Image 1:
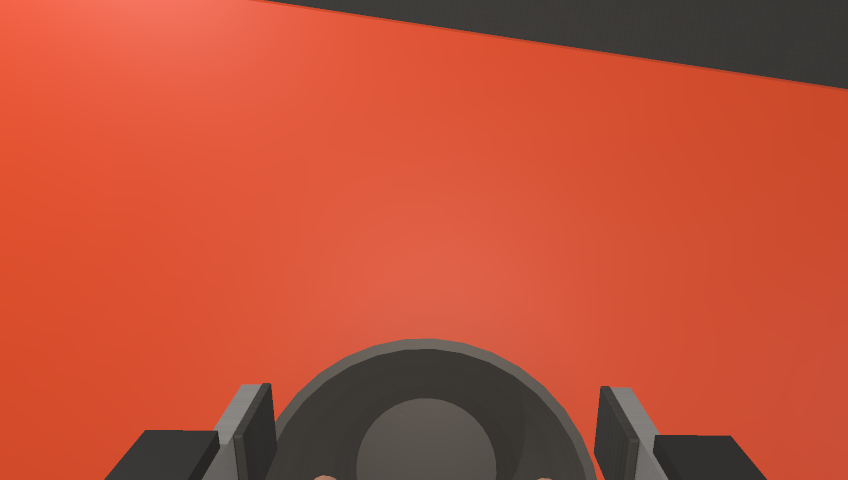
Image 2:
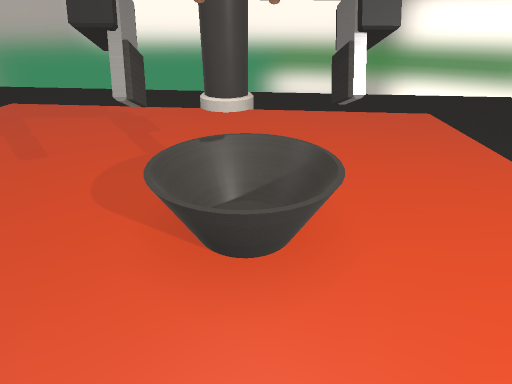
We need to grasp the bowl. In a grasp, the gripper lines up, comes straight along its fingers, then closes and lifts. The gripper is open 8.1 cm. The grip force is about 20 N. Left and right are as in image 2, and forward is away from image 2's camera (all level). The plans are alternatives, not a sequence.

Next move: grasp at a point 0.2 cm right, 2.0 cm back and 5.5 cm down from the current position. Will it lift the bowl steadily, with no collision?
No.

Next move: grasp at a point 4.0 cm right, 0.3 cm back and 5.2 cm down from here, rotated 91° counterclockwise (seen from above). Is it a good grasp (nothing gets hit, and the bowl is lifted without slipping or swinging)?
No.

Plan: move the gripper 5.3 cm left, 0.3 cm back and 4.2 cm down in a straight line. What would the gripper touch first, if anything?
Nothing

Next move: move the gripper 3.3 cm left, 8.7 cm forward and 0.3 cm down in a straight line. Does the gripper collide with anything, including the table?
No

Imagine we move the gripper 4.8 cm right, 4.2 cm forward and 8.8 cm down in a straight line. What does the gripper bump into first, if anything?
The bowl
